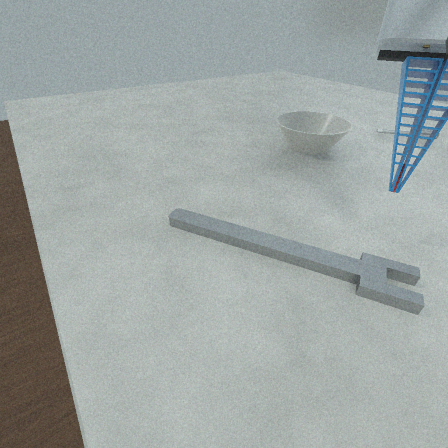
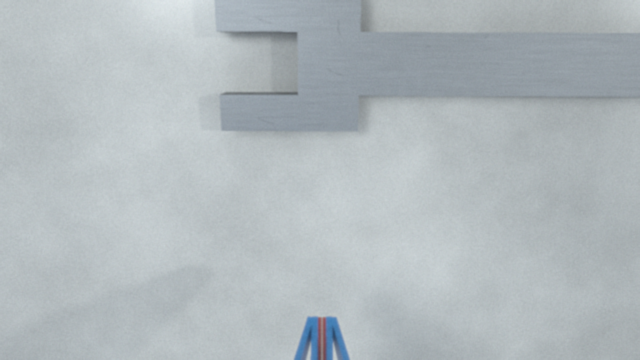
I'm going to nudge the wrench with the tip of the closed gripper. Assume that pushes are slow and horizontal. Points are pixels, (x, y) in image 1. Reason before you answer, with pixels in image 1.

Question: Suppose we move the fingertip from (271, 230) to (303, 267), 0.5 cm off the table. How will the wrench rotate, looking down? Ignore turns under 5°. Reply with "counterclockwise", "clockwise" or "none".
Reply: Center of mass: (288, 251)
Looking along the push, its line passes 0.1 cm left of the center of mass.
That leaves almost no lever to turn it.
Answer: none
